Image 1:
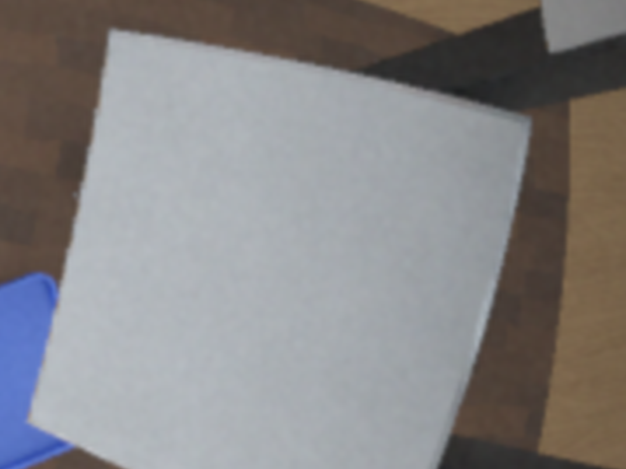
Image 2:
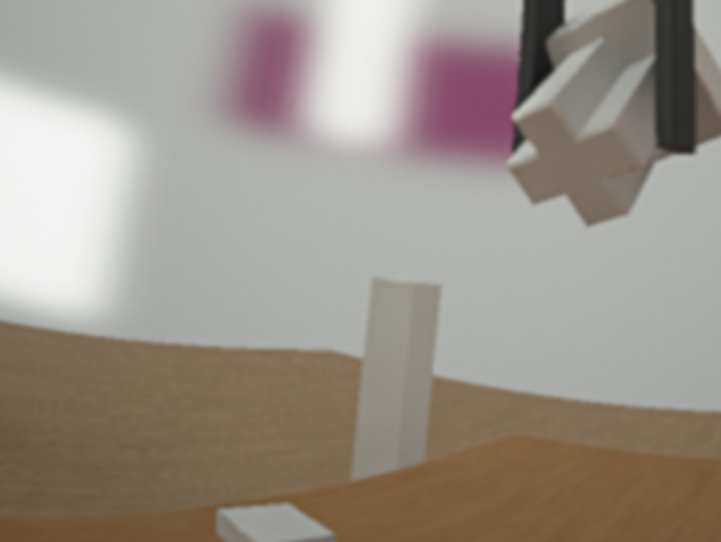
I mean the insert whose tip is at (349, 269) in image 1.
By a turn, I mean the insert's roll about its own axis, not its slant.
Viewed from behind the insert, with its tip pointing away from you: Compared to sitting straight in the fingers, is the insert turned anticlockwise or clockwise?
Clockwise
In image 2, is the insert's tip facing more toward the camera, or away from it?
Toward
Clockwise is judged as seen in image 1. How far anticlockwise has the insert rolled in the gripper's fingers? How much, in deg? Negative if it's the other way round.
-17
